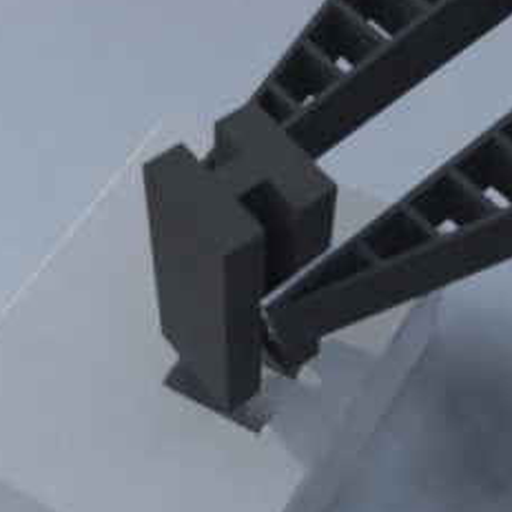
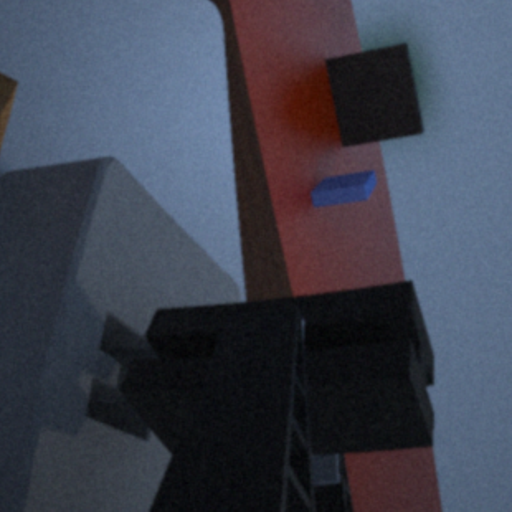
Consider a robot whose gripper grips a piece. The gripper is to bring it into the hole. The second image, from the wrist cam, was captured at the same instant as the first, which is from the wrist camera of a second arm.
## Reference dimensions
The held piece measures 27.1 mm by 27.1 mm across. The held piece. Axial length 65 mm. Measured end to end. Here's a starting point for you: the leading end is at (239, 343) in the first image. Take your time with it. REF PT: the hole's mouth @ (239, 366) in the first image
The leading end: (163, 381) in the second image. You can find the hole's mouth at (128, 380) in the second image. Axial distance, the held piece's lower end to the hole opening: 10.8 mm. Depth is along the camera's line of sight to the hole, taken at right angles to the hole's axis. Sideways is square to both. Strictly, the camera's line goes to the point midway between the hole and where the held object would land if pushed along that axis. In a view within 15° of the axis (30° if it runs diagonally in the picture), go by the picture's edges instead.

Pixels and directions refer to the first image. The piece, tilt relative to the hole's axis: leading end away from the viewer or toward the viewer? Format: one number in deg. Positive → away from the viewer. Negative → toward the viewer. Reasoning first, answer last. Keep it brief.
If it were straight, the piece would be seen about 32° from end-on
It's seen about 30° from end-on
Its rear end leans 32 - 30 = 2° toward the viewer, so its leading end points away from the viewer
Answer: 2

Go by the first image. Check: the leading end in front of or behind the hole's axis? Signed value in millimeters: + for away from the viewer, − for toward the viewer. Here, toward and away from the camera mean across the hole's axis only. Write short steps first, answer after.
The first image: leading end at (239, 343), hole at (239, 366)
The second image: leading end at (163, 381), hole at (128, 380)
Let g be the gap along the axis, d the offset away from the first image's camera, and s the offset to the right in the first image
s ≈ 0.1 mm
In the first image it looks 5.5 mm out along the axis: 0.52 g + 0.85 d = 5.5
In the second image it looks 8.8 mm out along the axis: 0.82 g + 0.15 d - 0.55 s = 8.8
Solving: g = 10.8 mm, d = -0.2 mm
Answer: -0.2

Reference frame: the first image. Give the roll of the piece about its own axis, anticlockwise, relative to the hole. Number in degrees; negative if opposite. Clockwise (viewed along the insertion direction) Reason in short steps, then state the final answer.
Across its leading end, its midline runs from (193, 373) to (284, 315)
Matched to the hole, that would run from (210, 386) to (267, 302)
So it's rolled about 22° clockwise
Answer: -22
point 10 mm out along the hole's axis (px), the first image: (239, 345)
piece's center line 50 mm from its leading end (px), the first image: (239, 220)
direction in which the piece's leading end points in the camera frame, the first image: [0.04, 0.47, 0.88]
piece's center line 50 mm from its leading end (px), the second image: (357, 372)
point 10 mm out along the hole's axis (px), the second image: (160, 382)
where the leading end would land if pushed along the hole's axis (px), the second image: (127, 380)
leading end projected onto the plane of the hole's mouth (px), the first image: (239, 367)
